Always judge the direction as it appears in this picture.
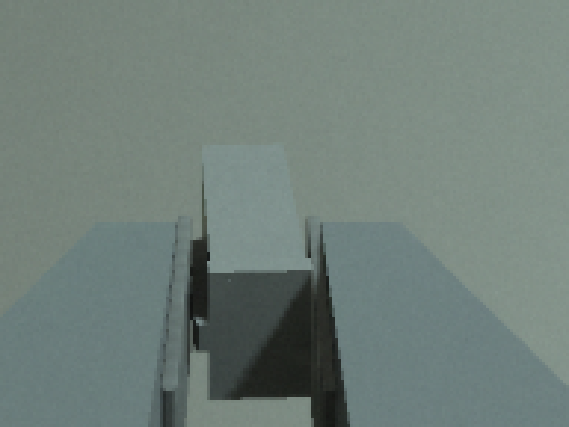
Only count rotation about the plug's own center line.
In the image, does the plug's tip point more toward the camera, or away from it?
Away

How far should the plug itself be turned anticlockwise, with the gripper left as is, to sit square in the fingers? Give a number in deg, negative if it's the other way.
0
